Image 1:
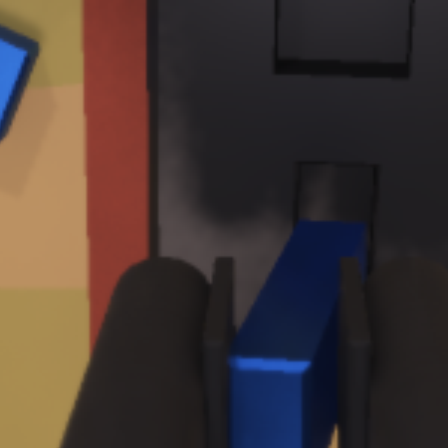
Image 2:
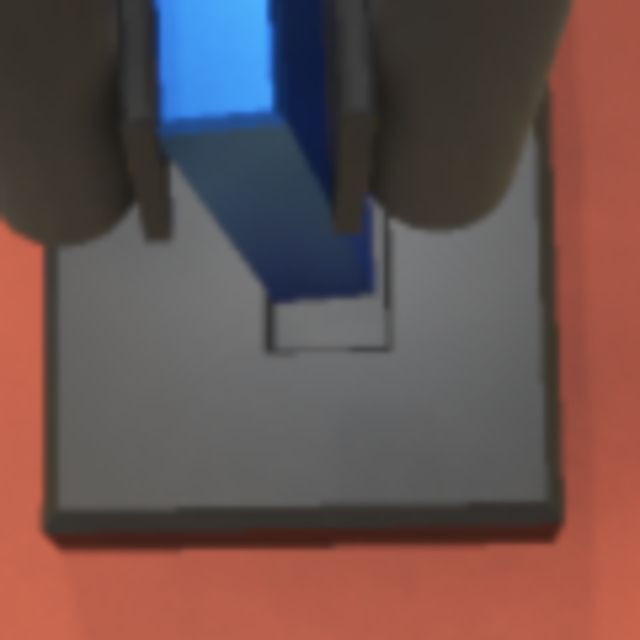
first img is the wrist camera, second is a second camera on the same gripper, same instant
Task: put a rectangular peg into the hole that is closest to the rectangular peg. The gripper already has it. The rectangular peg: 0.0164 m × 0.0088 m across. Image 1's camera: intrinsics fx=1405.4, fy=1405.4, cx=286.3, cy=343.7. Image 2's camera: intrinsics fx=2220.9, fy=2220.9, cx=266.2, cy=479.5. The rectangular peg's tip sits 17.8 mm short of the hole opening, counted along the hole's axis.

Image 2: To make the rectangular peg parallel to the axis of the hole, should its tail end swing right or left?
right
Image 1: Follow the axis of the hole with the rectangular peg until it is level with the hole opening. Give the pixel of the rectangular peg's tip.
[334, 238]
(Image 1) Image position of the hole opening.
[334, 229]
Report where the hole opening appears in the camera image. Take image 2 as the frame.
[326, 250]
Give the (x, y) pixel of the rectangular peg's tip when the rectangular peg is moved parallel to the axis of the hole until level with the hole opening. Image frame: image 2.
[326, 265]
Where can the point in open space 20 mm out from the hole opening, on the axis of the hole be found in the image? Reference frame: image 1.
[333, 274]
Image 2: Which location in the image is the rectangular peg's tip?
[322, 210]
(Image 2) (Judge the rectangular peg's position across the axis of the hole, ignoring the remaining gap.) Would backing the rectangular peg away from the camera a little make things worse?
No
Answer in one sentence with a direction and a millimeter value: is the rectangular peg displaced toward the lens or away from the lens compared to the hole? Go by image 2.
It is displaced 1.4 mm toward the lens.
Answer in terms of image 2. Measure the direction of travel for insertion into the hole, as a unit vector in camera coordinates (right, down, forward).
[0.05, 0.17, 0.98]
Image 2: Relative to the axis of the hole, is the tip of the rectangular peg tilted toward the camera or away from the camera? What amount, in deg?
0.2° away
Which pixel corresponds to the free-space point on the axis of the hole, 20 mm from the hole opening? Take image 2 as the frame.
[322, 187]
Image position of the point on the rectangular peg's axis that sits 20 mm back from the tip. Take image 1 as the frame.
[309, 333]
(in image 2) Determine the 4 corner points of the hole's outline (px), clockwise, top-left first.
[267, 157], [383, 154], [387, 345], [269, 348]
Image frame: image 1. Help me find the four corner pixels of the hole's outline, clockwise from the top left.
[298, 164], [376, 167], [369, 291], [294, 288]
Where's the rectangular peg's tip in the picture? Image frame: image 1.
[332, 278]
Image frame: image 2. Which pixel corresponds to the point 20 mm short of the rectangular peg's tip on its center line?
[284, 139]
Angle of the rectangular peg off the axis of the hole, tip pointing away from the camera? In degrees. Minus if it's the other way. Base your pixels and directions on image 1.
-0.6
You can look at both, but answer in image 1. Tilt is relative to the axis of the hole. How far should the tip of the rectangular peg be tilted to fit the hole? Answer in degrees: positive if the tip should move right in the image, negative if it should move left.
-7.2°
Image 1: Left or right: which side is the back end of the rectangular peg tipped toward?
Left
